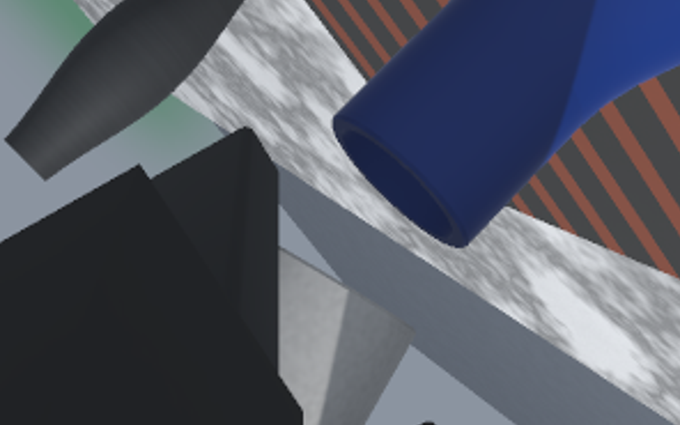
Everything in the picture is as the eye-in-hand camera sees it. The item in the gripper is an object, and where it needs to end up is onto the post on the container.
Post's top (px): [396, 184]
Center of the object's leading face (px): [308, 267]
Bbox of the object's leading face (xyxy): [200, 203, 417, 330]
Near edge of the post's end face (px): [411, 169]
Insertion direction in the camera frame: [0.70, -0.69, 0.18]
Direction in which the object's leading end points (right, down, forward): [0.51, -0.86, 0.11]
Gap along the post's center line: 10.8 mm
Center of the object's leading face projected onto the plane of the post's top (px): [389, 183]
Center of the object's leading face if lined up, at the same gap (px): [313, 269]
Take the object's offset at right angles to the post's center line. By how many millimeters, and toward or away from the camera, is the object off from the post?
1.7 mm away from the camera.
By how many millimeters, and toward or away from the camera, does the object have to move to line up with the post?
1.7 mm toward the camera.
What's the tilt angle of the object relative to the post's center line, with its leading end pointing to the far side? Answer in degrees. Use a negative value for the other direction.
-5
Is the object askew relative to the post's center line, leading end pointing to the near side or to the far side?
Near side
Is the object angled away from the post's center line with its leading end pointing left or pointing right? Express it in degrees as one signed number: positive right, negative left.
-14
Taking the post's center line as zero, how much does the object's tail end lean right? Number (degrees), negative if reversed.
14
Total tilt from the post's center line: 15 degrees
